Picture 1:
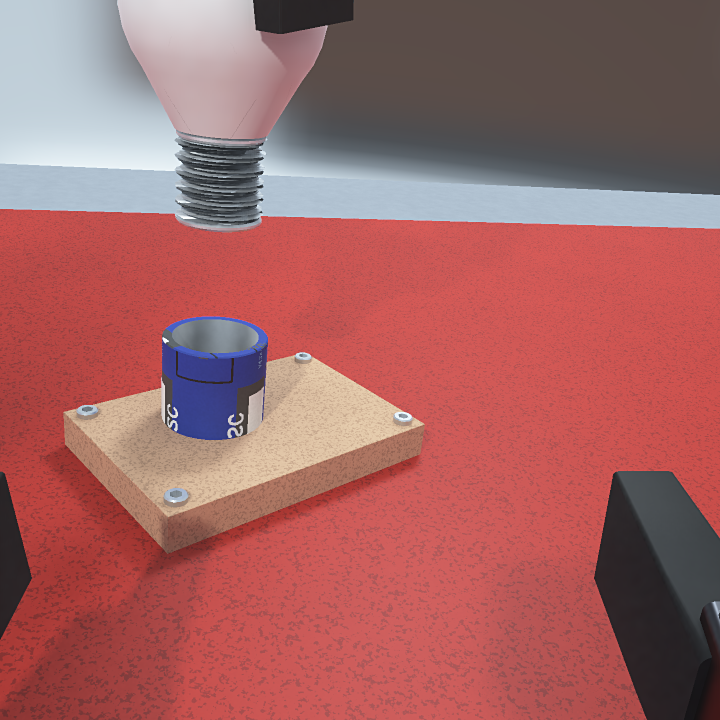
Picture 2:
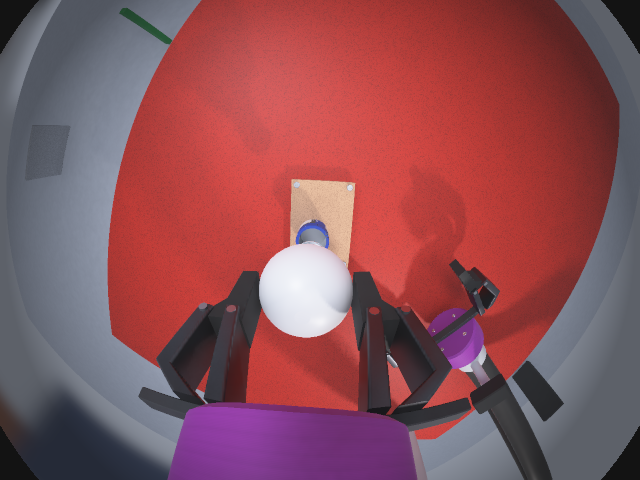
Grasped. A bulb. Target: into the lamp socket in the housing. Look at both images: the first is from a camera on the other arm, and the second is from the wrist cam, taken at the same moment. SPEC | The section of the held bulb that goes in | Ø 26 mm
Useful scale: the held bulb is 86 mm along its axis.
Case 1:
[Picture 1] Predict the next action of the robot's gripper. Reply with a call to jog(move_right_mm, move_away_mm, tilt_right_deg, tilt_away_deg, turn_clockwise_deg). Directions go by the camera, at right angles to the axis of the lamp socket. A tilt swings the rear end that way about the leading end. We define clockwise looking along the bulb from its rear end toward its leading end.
jog(0.3, -0.2, 0, 0, 0)
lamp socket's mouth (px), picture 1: (215, 335)
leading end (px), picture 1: (218, 221)
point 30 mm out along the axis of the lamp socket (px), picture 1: (218, 242)
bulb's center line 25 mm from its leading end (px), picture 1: (221, 134)
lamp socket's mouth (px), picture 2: (312, 241)
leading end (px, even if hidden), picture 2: (310, 255)
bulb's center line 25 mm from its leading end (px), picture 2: (308, 267)
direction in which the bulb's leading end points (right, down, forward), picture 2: [0.01, -0.29, 0.96]
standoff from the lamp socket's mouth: 37 mm
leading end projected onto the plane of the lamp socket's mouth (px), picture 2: (312, 241)
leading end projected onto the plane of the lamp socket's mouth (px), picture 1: (214, 335)
